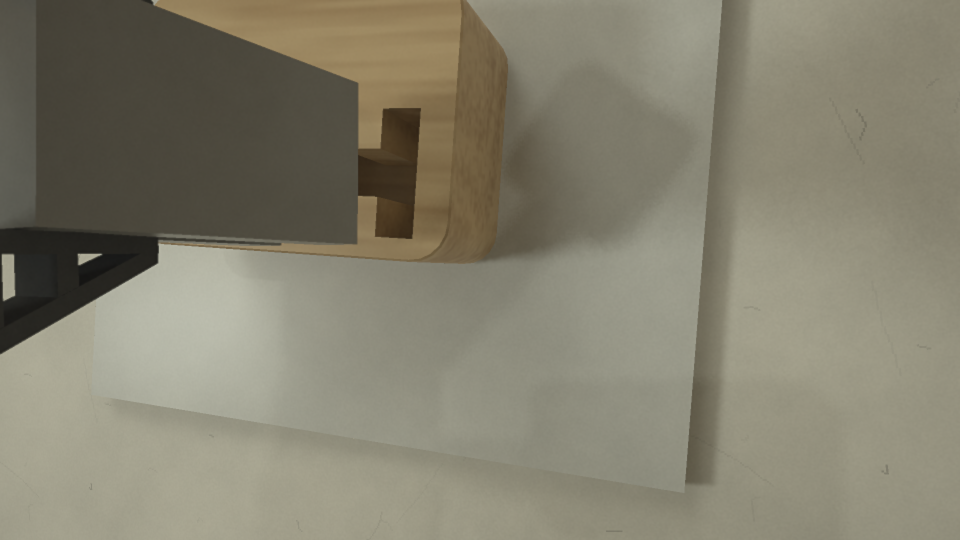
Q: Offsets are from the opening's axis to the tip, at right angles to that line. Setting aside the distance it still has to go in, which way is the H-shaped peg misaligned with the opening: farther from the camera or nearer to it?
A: Nearer

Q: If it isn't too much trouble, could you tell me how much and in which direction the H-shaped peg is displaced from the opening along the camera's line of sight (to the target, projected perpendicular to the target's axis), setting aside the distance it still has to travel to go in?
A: 2 mm toward the camera

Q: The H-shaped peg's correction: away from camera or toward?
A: Away from the camera.

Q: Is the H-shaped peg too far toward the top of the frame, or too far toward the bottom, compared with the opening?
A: Too far toward the bottom

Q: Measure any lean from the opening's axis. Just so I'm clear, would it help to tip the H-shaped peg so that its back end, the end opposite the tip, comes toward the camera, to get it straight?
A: Yes

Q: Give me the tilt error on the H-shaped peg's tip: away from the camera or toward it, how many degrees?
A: Toward the camera, 13°

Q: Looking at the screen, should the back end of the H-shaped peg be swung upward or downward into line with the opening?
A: upward

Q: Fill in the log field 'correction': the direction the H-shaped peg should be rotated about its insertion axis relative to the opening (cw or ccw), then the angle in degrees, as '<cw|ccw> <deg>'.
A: cw 3
